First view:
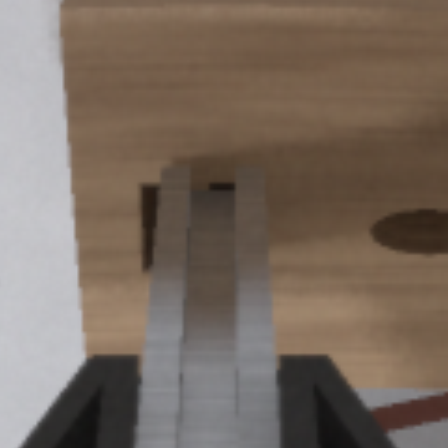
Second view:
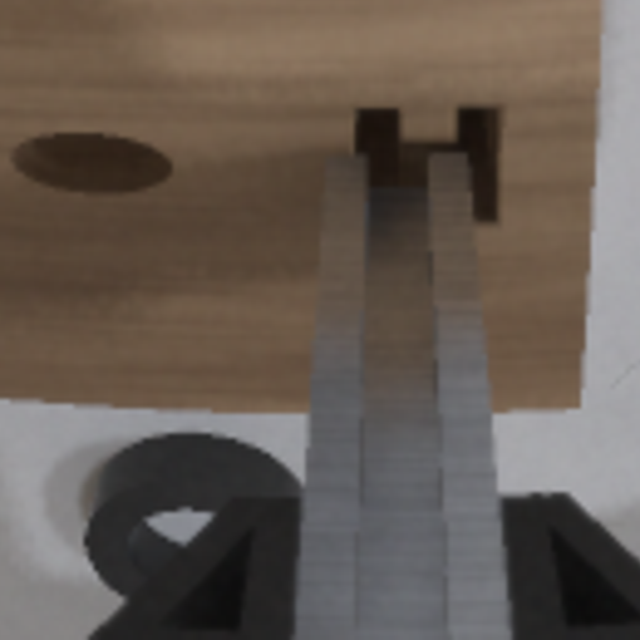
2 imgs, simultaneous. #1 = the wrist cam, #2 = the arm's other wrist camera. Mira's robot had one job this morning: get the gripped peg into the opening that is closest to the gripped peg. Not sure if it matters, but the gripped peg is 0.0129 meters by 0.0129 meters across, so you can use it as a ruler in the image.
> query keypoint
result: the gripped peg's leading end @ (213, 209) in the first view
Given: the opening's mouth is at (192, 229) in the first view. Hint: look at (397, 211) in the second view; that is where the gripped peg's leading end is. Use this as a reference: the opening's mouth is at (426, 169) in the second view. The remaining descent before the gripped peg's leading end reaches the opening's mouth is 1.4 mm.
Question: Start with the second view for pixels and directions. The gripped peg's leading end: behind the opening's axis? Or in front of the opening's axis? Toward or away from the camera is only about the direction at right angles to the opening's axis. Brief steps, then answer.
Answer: The second view: tip at (397, 211), opening at (426, 169)
The first view: tip at (213, 209), opening at (192, 229)
Let g be the gap along the axis, d the offset away from the second view's camera, and s the offset to the right in the second view
s ≈ -2.8 mm
In the second view it looks 3.9 mm out along the axis: 0.54 g + 0.84 d + 0.01 s = 3.9
In the first view it looks -2.8 mm out along the axis: 0.49 g - 0.87 d + 0.06 s = -2.8
Solving: g = 1.4 mm, d = 3.8 mm
Answer: Behind
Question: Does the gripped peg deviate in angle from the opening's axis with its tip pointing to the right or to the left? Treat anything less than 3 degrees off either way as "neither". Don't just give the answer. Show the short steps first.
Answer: Tip at (397, 211)
50 mm back along its center line: (402, 603)
If it were straight, that would be at (402, 603)
The difference has a component of 0.0 px to the left
At about 15.17 px/mm, that's 0.0 / 15.17 = 0.0 mm
Its back end leans asin(0.0 / 50) = 0° that way
Answer: neither
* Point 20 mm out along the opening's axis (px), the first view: (189, 312)
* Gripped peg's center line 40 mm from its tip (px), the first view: (210, 396)
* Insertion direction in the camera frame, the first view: [0.00, -0.67, 0.74]
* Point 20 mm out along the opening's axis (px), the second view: (432, 295)
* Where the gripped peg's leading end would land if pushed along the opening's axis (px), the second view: (397, 202)
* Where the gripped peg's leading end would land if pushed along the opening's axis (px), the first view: (213, 204)
